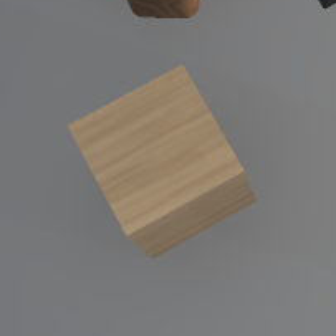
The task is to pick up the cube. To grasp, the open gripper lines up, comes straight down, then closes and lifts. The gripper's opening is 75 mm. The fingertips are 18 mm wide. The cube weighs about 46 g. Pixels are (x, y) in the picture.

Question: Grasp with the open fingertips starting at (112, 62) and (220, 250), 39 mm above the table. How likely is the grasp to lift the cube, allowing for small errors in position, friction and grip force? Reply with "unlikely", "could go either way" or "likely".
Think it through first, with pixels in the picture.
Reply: Way in: clear.
The fingers overlap it by 4 mm from their tips.
Width at the pads: 42 mm
Once gripped, the pads press on it head-on.
Weight: about 46 g
Center of mass: (167, 165), 2 mm horizontally from the middle of where it's gripped
The pads can hold that.
Answer: likely
